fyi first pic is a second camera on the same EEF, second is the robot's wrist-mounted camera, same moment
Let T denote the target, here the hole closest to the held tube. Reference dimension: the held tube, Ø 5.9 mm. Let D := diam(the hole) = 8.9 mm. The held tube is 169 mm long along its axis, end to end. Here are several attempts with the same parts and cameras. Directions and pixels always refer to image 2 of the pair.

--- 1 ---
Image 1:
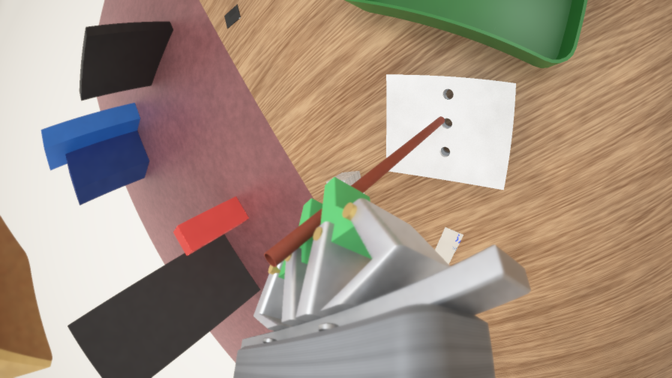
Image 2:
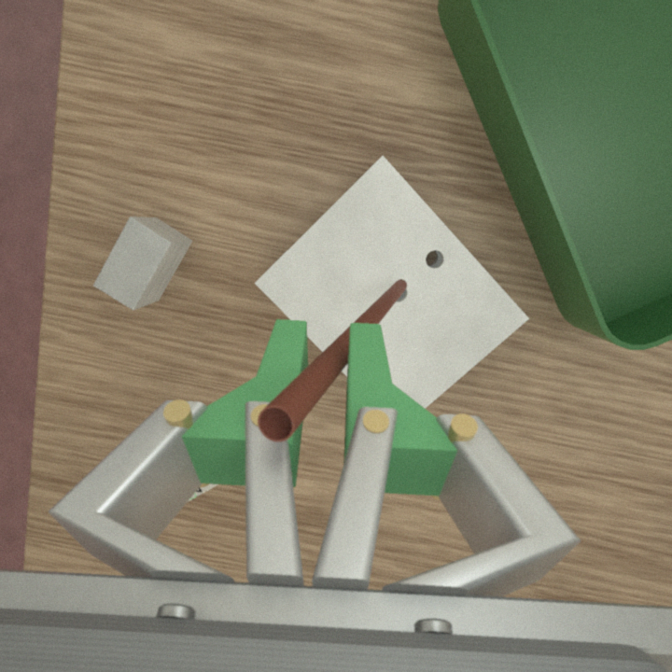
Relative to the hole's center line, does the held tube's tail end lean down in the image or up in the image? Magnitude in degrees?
down, 1°

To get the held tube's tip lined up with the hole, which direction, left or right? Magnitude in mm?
left, 0.1 mm

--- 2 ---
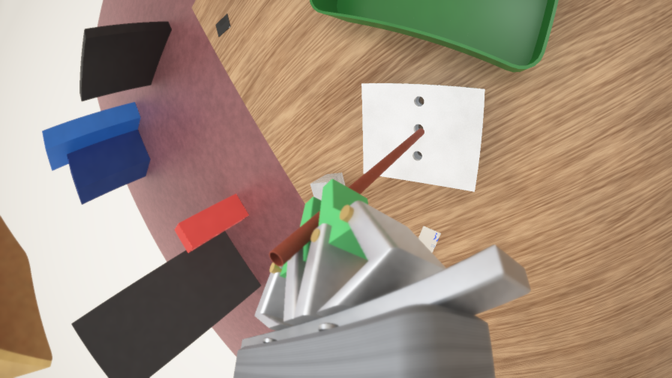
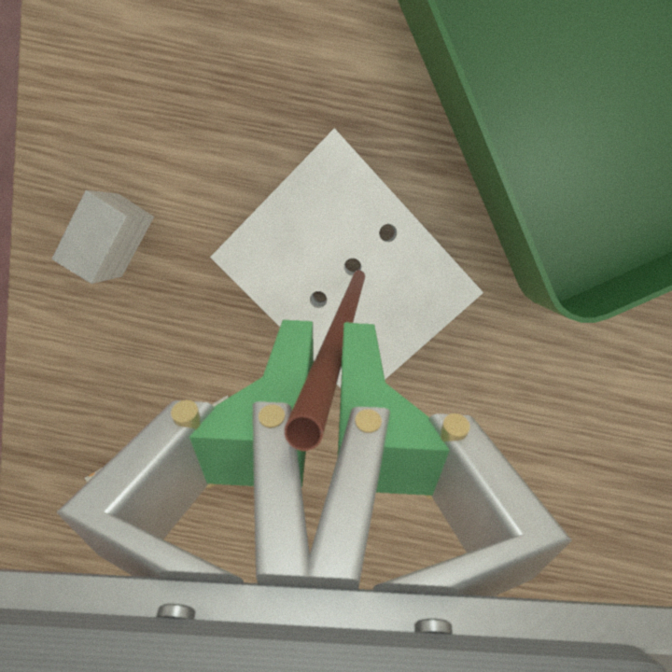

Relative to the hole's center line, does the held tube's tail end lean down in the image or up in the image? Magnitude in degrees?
down, 2°

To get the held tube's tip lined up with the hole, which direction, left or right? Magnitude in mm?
left, 3.3 mm

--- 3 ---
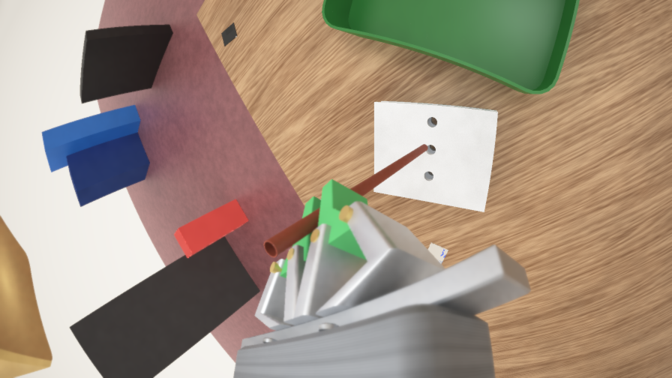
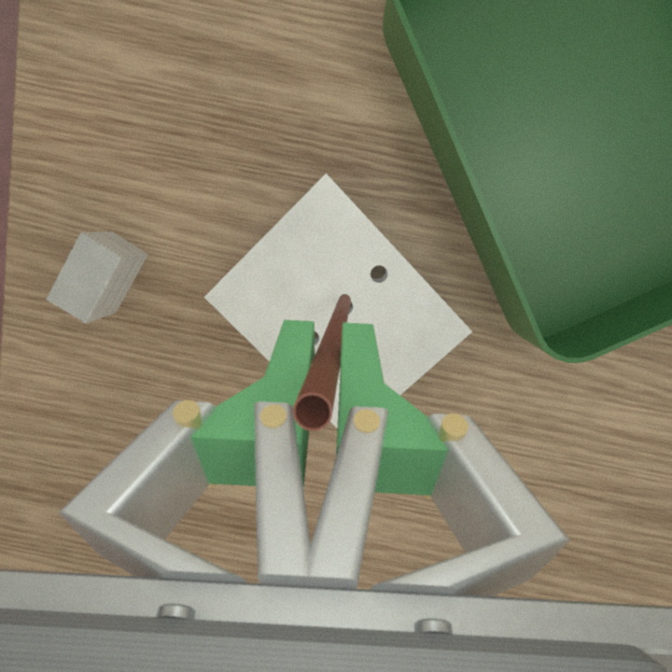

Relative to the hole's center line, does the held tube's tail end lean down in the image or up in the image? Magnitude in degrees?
up, 3°

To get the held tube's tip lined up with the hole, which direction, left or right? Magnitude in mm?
left, 0.2 mm

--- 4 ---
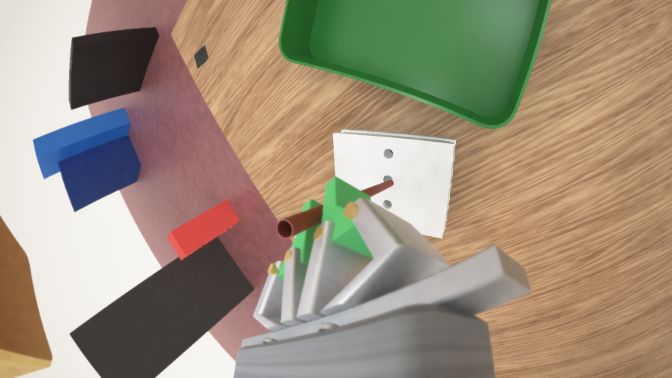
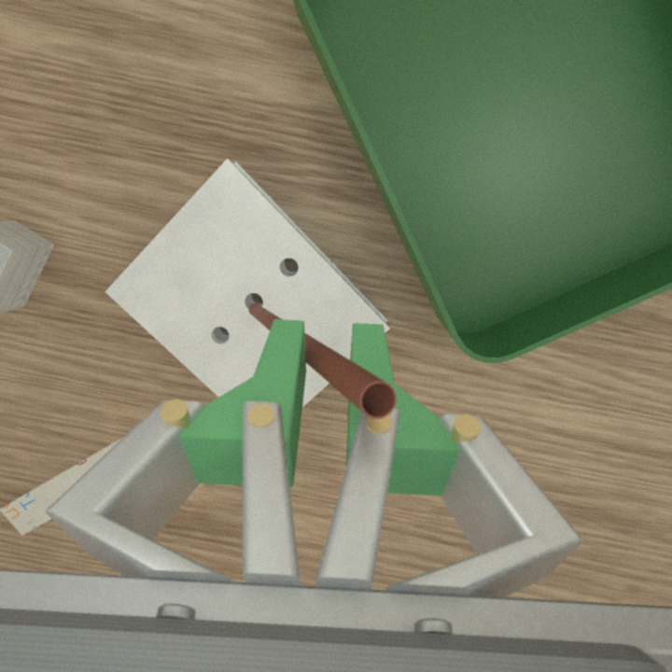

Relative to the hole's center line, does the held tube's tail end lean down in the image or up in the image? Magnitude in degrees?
up, 7°

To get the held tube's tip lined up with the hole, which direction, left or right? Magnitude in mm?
left, 0.5 mm

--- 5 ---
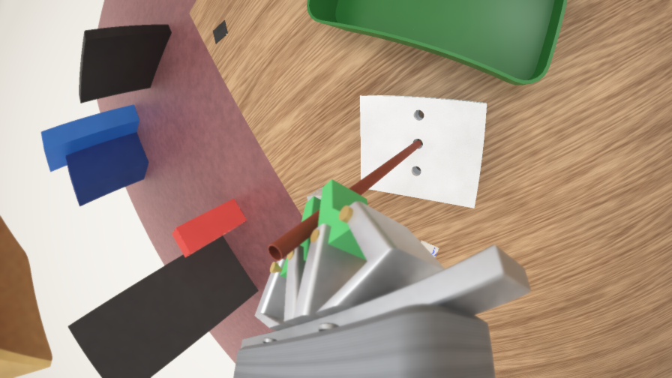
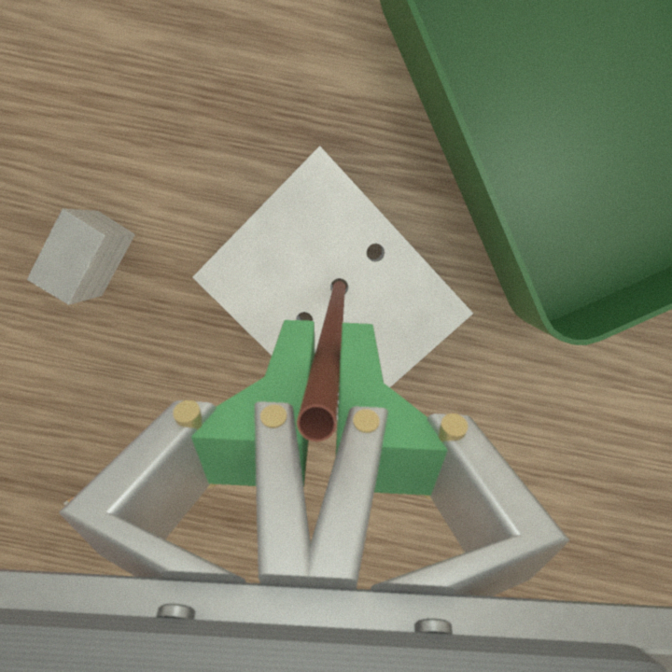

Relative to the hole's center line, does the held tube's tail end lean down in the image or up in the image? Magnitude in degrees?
0°

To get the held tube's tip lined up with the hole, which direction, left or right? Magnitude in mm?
0.0 mm

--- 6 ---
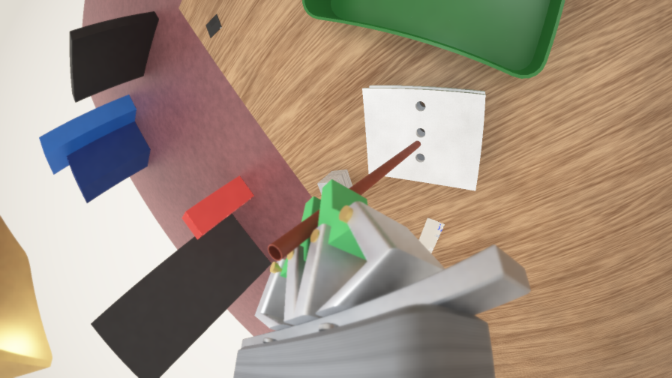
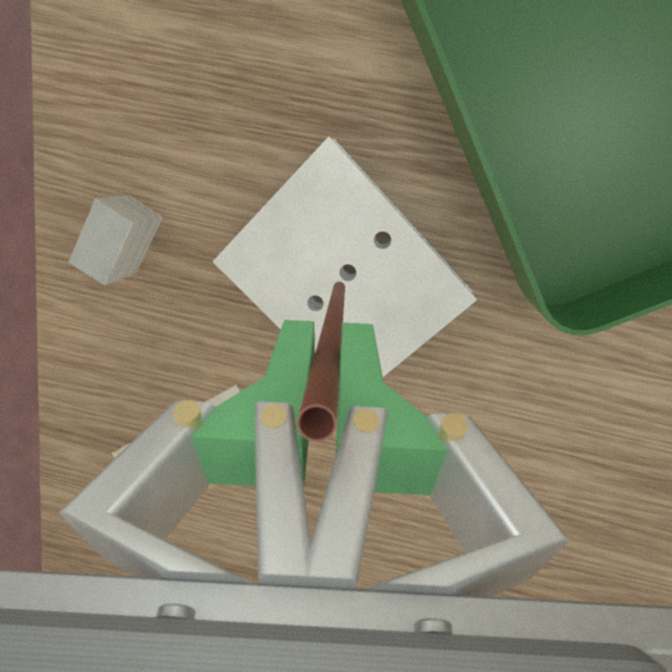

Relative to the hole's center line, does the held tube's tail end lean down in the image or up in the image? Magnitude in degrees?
up, 6°

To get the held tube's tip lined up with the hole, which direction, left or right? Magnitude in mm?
right, 2.5 mm
